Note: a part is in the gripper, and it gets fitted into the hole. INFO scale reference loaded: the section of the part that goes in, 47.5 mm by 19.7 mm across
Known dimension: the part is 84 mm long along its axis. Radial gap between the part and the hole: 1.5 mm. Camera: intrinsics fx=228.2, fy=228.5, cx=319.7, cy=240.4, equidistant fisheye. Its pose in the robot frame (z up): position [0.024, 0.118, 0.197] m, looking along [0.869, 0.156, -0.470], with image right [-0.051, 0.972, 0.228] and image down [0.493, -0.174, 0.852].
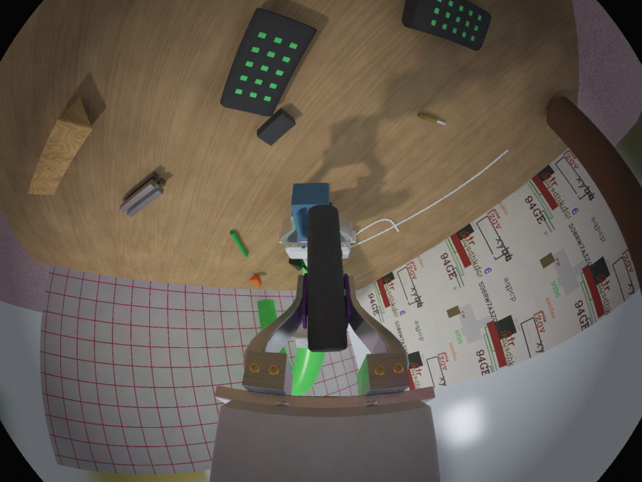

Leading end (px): (322, 225)
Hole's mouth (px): (312, 225)
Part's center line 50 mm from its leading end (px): (324, 295)
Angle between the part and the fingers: 22°
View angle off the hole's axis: 56°
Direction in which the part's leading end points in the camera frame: [-0.02, -0.87, 0.49]
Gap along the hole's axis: 25.1 mm
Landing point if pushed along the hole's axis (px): (322, 197)
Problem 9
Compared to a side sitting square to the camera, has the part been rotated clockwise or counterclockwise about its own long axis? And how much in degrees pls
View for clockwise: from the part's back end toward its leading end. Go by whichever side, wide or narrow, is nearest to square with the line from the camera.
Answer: Clockwise, 2°
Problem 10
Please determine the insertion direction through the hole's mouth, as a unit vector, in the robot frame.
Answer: [0.00, 0.24, -0.97]
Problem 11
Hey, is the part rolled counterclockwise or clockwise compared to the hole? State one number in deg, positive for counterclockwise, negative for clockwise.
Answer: -3
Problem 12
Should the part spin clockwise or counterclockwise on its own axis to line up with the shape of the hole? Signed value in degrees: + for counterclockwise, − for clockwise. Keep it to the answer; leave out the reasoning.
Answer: 3
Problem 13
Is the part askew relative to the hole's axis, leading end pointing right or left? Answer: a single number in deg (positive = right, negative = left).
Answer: -2
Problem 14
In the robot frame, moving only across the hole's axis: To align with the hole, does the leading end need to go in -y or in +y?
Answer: -y
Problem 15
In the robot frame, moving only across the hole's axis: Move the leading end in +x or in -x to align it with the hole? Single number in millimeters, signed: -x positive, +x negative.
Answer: -38.5
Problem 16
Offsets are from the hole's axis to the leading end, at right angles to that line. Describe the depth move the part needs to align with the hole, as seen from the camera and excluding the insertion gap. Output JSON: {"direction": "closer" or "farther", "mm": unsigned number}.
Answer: {"direction": "farther", "mm": 38.3}
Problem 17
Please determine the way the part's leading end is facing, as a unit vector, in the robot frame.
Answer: [0.00, 0.21, -0.98]
